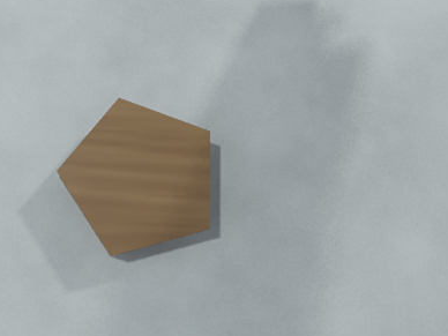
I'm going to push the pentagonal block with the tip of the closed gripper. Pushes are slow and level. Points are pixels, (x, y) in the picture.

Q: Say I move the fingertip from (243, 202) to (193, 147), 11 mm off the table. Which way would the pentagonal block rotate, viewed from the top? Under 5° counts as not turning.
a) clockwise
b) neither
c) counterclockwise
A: c
